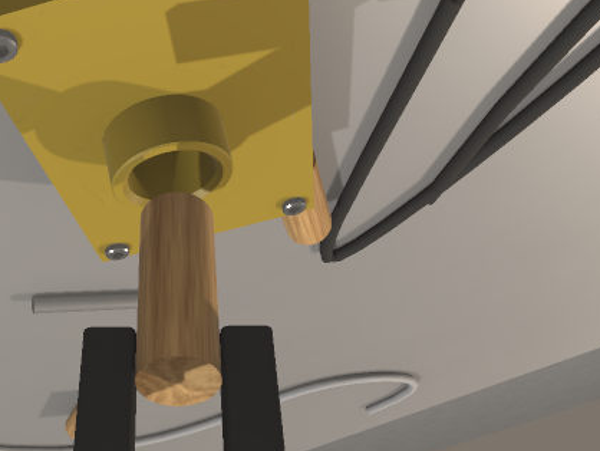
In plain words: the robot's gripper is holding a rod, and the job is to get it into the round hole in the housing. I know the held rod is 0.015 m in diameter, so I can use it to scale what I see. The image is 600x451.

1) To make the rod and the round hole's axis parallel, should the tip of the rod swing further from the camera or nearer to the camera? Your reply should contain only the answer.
Nearer
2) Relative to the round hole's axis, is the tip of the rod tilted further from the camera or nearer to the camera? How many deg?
Further, 18.4°
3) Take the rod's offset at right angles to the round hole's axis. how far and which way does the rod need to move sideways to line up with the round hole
1 mm right
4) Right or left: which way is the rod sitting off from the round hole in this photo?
left
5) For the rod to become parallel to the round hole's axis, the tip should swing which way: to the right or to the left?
Left
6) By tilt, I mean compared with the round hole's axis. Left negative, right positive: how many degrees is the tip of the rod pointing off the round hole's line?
7.9°
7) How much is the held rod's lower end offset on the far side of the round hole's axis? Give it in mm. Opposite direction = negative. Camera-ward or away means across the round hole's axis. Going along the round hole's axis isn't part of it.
-1
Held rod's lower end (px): x=176, y=220
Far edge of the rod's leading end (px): x=180, y=245
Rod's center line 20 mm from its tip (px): x=177, y=292
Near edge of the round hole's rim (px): x=167, y=155
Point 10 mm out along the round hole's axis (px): x=182, y=222
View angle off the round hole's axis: 58.0°
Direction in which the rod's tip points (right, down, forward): [-0.01, -0.78, 0.62]
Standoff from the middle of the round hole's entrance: 10 mm
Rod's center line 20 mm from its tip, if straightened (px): x=195, y=307
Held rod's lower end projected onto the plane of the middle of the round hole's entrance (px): x=168, y=180
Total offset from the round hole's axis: 1 mm
